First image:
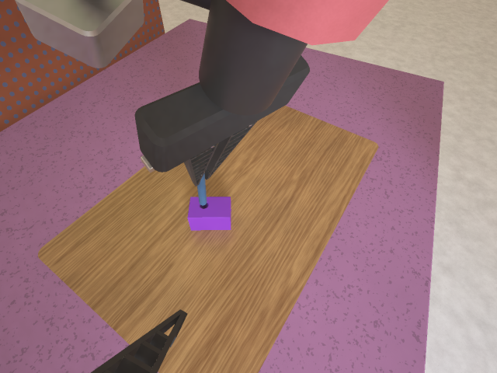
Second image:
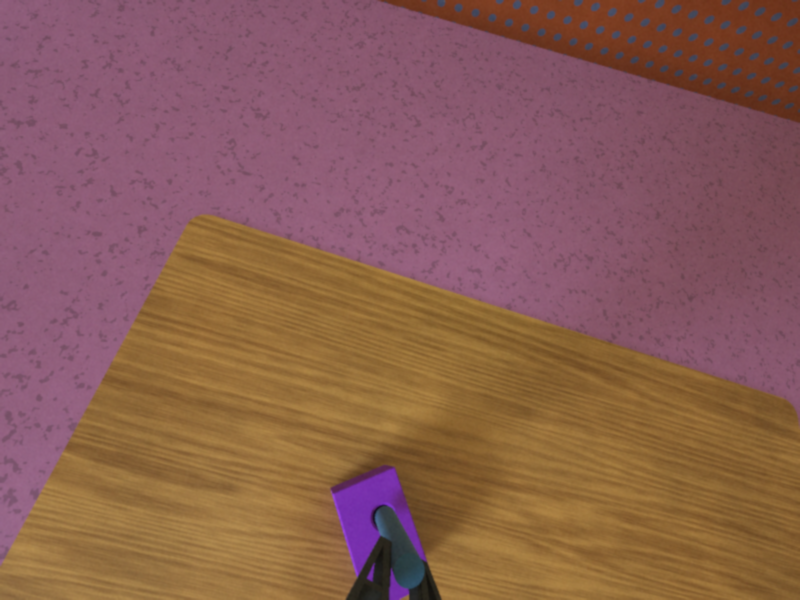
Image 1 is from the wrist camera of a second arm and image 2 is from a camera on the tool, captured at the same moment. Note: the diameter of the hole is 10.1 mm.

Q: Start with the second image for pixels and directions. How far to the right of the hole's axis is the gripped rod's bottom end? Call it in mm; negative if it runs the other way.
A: 0.0
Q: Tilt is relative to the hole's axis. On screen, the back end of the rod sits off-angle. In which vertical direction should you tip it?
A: Up
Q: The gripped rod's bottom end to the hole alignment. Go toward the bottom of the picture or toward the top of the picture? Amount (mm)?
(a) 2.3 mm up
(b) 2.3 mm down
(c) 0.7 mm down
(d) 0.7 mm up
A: c
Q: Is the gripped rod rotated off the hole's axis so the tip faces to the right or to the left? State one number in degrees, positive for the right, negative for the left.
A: +3
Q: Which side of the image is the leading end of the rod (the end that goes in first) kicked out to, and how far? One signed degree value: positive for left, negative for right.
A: -3°
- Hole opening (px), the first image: [203, 204]
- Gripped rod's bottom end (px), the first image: [202, 202]
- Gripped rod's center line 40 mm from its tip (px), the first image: [201, 183]
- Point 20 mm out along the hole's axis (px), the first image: [202, 195]
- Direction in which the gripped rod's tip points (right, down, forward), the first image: [-0.09, 0.55, 0.83]
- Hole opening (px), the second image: [383, 517]
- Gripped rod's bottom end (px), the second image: [385, 517]
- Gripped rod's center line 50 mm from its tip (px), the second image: [402, 555]
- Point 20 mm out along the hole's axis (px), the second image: [391, 524]
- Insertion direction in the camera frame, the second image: [-0.20, 0.34, 0.92]
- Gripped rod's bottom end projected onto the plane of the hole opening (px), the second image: [383, 515]
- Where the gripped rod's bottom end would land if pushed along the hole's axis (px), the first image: [203, 204]
